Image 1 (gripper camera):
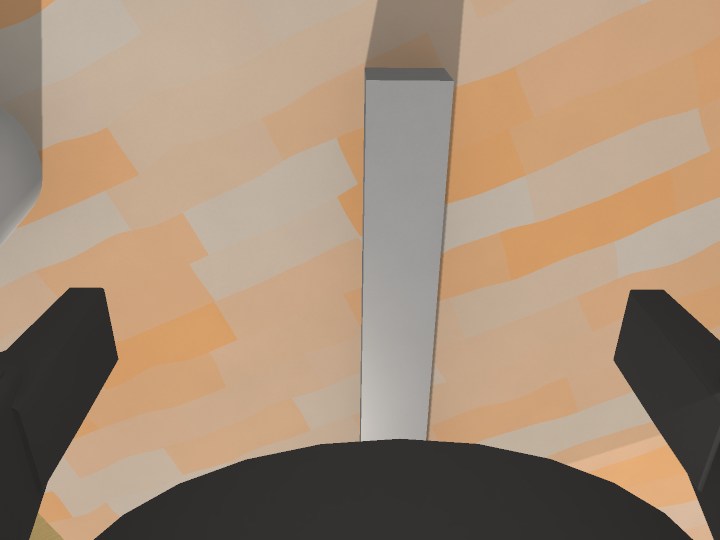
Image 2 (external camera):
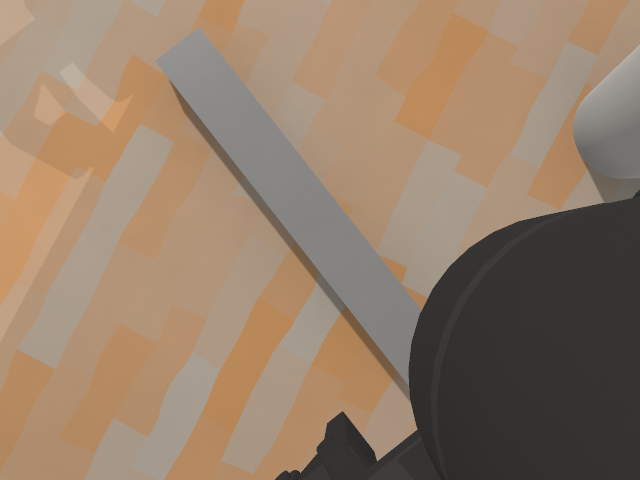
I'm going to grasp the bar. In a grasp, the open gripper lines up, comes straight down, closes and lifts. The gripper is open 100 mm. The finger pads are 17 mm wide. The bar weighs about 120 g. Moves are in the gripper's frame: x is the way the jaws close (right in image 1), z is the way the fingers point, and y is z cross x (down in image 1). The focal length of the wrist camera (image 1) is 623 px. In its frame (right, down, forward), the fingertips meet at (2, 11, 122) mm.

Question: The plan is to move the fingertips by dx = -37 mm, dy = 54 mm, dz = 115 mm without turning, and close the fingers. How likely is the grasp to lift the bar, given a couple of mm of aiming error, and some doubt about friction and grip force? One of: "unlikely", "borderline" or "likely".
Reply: unlikely

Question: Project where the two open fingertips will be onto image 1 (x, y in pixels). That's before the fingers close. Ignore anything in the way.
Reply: (140, 285) and (392, 286)
